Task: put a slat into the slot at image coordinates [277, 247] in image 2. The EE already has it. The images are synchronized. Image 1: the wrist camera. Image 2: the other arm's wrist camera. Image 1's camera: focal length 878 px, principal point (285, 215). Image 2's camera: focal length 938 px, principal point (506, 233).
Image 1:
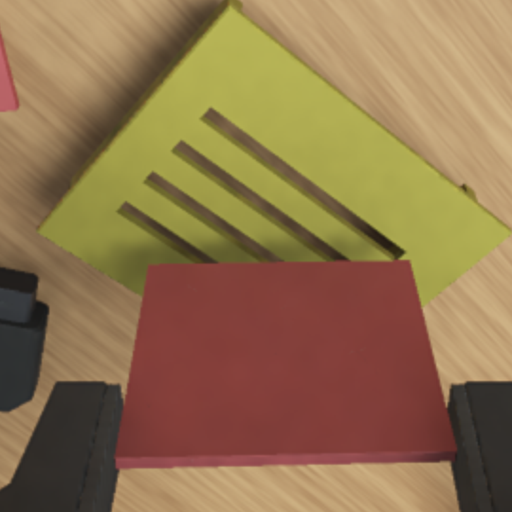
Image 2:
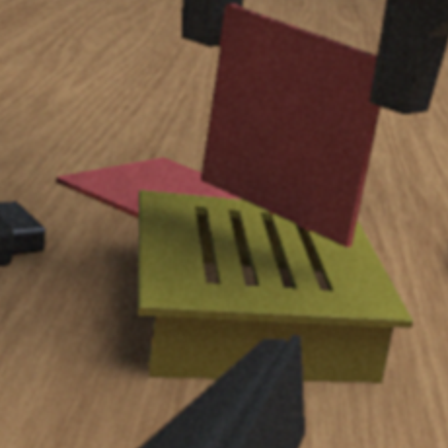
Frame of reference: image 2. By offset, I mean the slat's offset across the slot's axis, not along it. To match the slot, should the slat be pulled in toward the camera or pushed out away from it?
Pushed out

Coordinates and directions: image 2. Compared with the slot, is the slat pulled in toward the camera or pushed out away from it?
Pulled in

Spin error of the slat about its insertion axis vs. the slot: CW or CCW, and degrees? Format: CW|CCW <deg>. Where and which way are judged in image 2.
CCW 40.8

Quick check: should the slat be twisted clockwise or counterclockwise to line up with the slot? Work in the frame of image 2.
clockwise

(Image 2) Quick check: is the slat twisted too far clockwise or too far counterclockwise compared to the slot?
counterclockwise

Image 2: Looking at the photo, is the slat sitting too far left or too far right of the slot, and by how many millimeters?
Too far left, 2.2 mm

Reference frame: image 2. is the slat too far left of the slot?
yes
